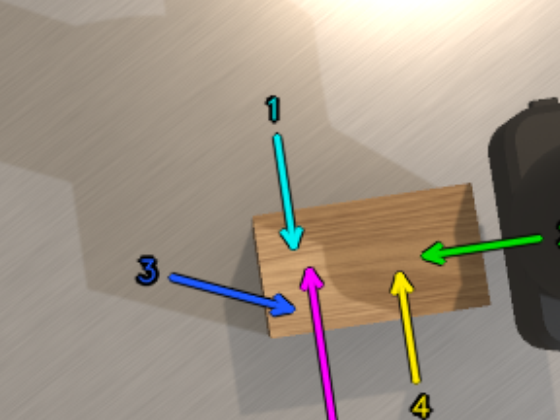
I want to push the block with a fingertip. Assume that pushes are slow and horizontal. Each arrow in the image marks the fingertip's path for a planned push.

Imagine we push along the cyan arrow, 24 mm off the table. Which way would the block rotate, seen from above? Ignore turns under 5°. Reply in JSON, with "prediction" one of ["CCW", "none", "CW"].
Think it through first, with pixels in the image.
The push goes from (277, 136) to (293, 246).
In the image, it goes mostly down.
The center of mass is at (363, 263).
The push's line passes left of the center of mass.
Pushing down, left of the center of mass, turns it counterclockwise.
Answer: {"prediction": "CCW"}
